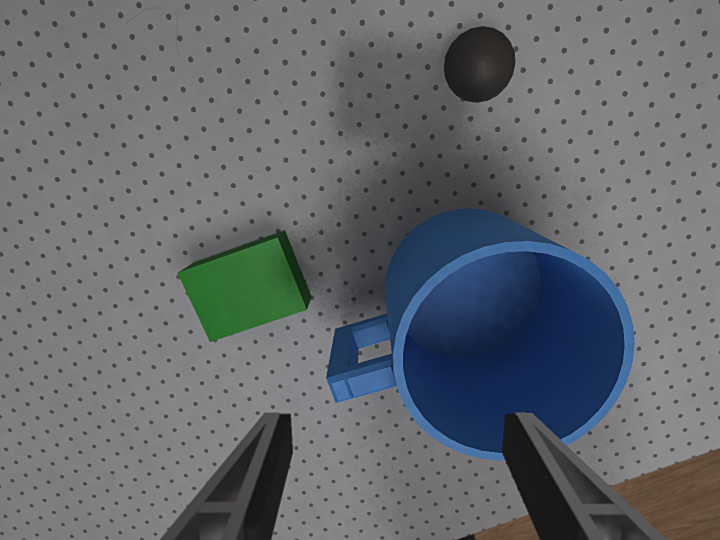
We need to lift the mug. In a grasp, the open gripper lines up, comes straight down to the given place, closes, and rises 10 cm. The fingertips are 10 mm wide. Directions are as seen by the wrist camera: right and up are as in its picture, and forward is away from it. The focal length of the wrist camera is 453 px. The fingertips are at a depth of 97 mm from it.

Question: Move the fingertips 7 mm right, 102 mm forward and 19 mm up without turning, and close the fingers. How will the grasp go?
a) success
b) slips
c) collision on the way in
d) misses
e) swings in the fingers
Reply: a

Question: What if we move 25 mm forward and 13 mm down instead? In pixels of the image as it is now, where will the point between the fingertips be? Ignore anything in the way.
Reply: (389, 447)

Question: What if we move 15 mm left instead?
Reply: (328, 432)

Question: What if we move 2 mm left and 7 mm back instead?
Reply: (390, 444)

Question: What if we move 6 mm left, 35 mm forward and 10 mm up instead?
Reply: (365, 354)
